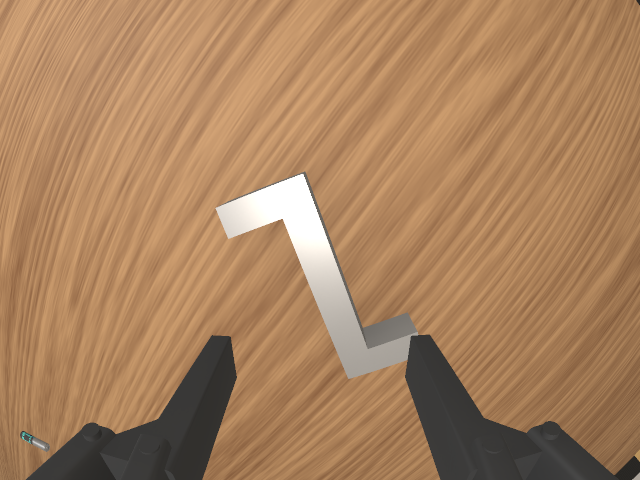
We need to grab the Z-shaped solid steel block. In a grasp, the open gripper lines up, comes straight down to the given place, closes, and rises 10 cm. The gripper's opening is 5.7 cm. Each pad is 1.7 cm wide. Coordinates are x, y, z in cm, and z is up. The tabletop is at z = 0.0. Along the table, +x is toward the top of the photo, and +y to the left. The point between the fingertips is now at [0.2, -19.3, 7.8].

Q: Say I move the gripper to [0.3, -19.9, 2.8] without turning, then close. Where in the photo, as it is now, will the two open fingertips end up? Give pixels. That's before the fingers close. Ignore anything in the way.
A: [270, 294] and [394, 293]

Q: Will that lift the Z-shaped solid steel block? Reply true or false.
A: false

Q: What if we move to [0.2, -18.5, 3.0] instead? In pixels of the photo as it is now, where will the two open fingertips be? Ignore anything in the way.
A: [240, 297] and [364, 297]
